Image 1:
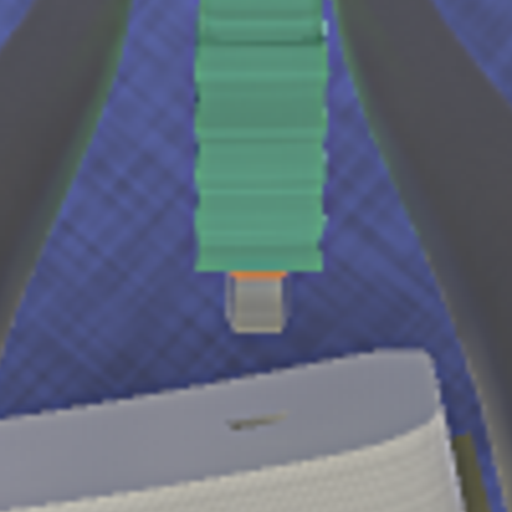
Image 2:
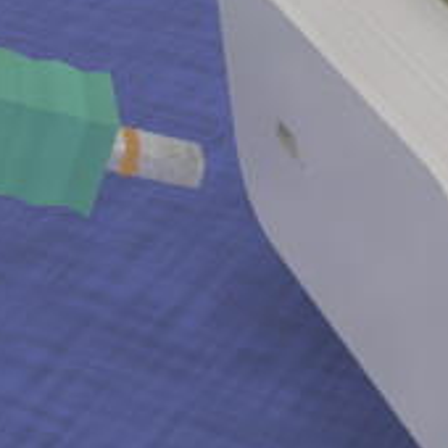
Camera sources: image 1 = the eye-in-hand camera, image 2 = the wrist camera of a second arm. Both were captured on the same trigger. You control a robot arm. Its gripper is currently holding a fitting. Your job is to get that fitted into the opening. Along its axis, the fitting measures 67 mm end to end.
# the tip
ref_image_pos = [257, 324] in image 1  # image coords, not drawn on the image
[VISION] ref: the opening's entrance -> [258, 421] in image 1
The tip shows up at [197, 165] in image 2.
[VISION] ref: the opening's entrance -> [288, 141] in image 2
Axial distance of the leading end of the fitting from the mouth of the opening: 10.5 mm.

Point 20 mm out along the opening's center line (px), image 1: [218, 245]
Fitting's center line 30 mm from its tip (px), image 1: [260, 85]
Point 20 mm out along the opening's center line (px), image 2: [123, 194]
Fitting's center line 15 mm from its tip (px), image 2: [68, 136]
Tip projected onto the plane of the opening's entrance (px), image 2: [281, 138]
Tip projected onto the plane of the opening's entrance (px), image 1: [278, 415]
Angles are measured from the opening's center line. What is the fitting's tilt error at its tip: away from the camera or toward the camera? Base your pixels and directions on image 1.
The tip is off by 28° away from the camera.
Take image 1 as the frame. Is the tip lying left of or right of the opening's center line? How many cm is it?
Right, 0.22 cm
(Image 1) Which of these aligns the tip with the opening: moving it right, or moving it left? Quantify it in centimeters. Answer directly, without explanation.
Left, 0.22 cm
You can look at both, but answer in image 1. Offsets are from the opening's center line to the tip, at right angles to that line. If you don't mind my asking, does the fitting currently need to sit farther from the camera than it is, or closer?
closer
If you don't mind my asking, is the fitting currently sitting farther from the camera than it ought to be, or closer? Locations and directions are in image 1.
farther
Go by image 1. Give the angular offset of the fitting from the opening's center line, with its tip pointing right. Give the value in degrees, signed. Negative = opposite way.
-10
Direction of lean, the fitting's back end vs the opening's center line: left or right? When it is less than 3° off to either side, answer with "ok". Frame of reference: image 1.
Right
